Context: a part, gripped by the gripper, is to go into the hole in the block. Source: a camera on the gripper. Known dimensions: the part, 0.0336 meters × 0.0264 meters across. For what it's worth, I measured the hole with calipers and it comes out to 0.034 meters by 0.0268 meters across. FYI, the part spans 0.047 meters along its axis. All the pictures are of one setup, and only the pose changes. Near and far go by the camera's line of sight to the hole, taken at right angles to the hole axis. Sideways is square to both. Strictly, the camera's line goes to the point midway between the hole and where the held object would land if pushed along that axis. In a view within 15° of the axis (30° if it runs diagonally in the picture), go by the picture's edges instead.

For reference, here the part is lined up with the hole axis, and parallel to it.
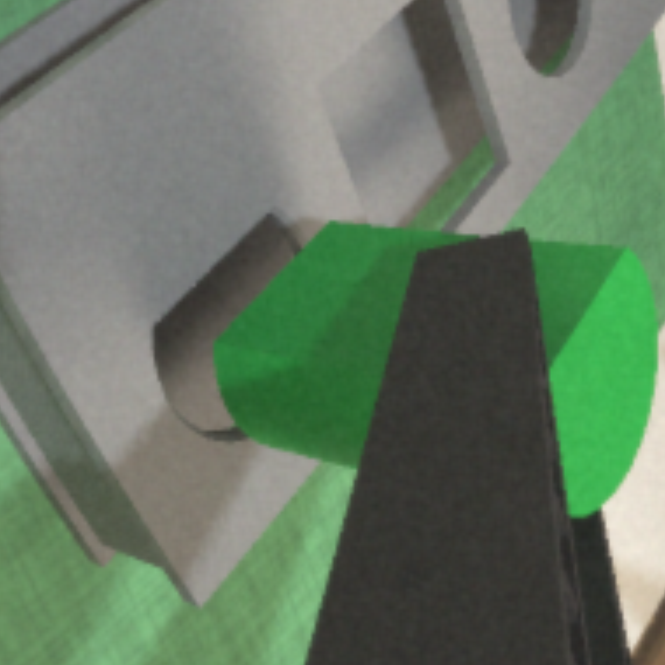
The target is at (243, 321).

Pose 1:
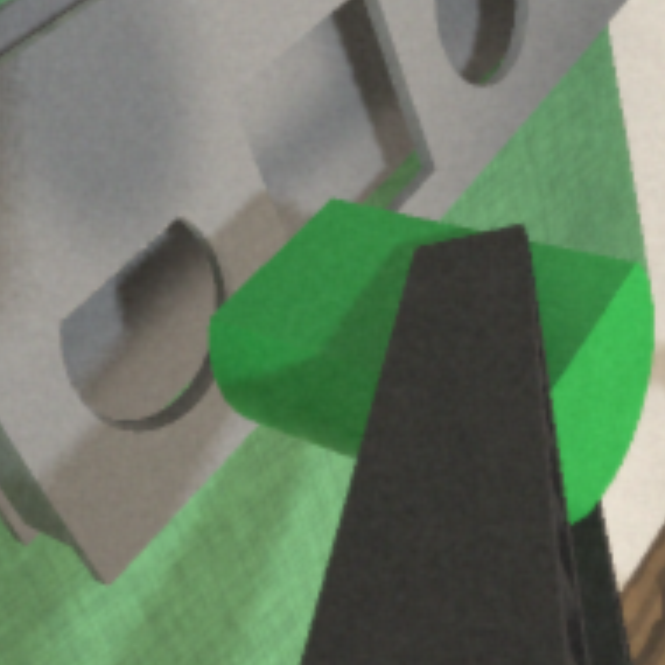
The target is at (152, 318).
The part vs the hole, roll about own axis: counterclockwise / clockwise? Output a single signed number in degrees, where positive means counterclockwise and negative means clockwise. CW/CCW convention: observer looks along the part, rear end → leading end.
0.0

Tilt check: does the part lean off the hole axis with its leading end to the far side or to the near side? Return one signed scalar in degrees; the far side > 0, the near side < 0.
-4.8

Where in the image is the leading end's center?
(291, 308)

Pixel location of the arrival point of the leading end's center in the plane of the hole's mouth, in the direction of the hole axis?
(156, 280)

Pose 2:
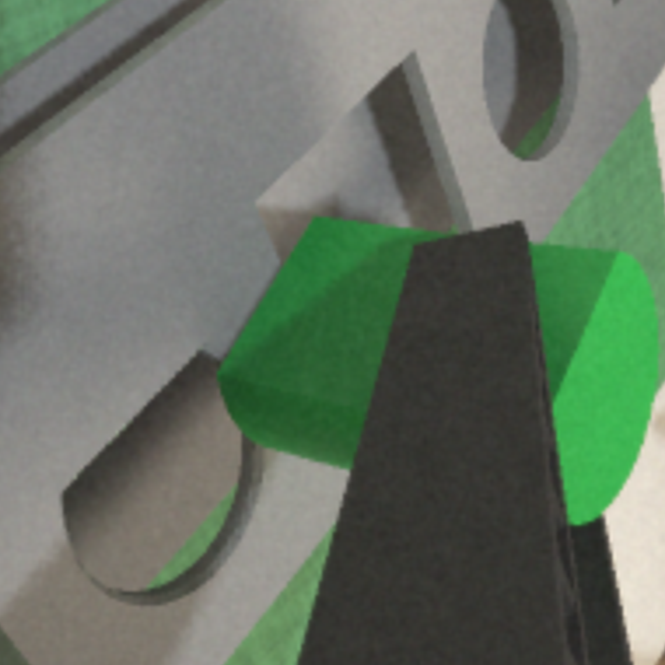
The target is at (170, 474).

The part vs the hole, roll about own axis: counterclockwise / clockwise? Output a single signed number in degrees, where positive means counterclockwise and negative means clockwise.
13.9

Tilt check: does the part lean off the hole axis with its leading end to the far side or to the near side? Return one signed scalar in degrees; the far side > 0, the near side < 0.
-1.0

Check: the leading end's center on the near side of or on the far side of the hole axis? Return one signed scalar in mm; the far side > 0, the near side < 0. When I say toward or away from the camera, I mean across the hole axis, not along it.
17

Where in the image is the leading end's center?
(298, 333)

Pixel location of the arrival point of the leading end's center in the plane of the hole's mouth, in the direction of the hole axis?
(293, 332)

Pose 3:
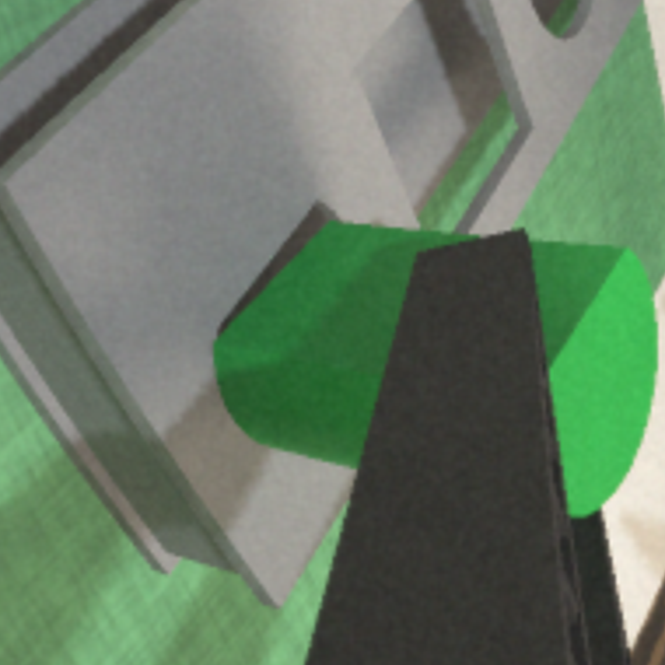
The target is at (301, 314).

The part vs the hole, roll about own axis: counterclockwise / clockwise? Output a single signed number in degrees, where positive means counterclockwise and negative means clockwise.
-3.7

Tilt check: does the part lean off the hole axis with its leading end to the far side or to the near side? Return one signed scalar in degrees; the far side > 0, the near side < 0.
2.6

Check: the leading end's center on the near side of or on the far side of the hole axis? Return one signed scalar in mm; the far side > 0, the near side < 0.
-2

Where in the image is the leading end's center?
(298, 332)

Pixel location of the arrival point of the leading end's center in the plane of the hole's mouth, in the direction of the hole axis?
(291, 331)

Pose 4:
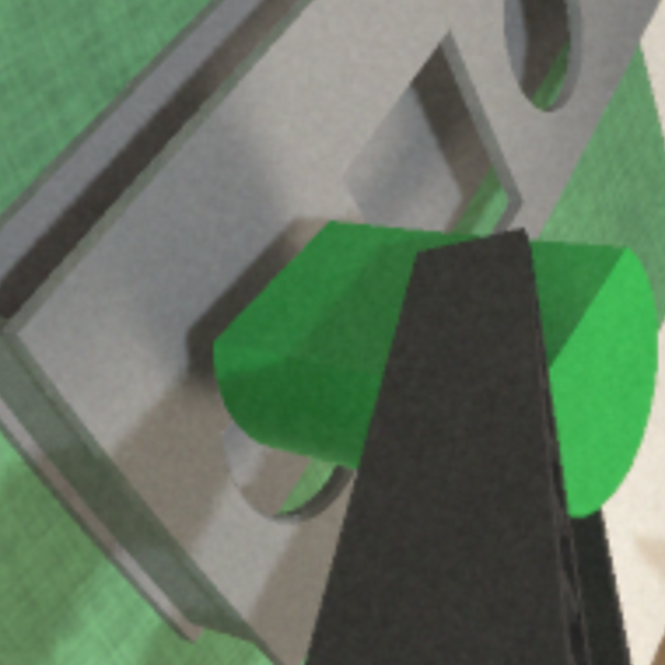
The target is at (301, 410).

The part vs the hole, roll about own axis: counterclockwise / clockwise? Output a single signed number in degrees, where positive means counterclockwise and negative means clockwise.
-5.6

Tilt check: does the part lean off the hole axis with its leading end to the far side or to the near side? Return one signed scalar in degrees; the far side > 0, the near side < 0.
0.6

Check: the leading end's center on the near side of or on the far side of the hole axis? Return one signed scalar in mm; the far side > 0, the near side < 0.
-16

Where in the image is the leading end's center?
(298, 332)

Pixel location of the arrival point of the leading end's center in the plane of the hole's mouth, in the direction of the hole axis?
(243, 326)

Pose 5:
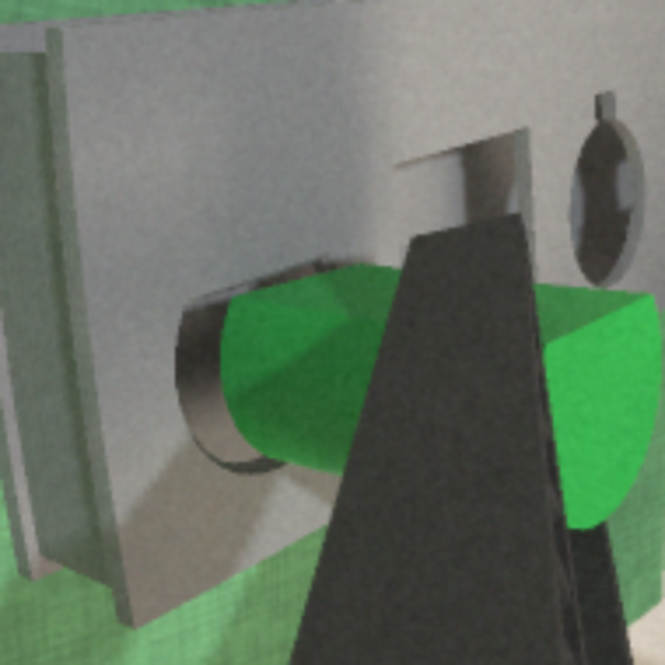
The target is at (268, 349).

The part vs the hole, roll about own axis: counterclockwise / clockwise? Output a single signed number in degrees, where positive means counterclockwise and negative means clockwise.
-3.7

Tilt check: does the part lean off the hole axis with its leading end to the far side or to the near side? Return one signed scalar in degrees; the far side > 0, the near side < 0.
0.0

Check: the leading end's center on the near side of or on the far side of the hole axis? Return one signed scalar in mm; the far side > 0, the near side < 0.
4

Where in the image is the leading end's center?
(304, 344)

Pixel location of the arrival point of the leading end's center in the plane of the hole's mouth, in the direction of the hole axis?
(290, 342)

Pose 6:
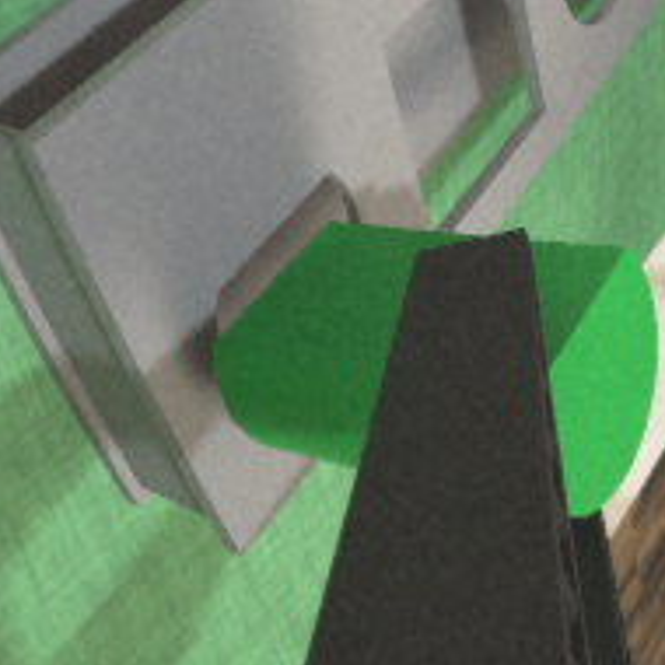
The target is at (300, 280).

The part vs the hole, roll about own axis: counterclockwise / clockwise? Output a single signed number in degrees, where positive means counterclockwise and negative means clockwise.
-2.9

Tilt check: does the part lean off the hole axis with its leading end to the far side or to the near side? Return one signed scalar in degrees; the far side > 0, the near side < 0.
4.8

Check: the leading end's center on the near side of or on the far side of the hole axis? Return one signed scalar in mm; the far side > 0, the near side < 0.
-5

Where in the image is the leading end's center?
(298, 332)

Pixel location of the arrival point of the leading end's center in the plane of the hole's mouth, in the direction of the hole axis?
(265, 321)

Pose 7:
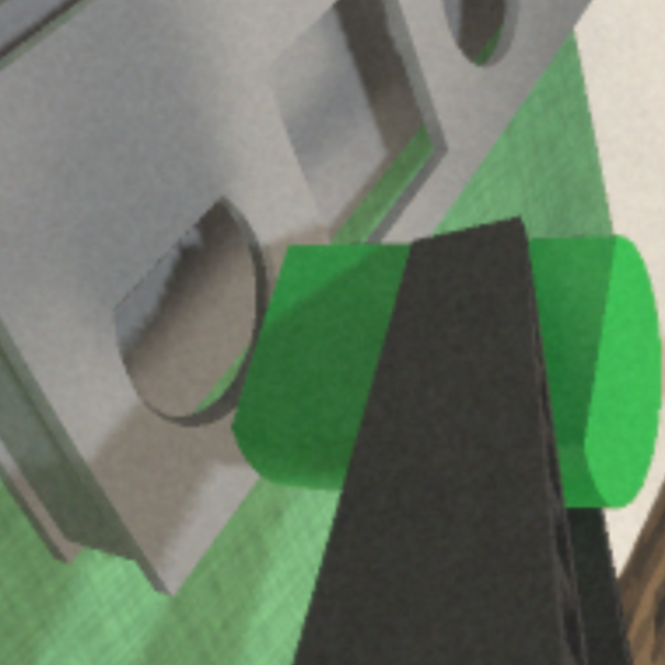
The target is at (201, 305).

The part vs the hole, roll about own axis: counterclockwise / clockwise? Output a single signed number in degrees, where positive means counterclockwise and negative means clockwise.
21.4

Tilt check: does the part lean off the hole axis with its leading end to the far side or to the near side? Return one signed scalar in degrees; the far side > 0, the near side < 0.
-3.5

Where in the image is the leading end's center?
(294, 366)

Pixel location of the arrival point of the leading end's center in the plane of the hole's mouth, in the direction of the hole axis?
(199, 353)
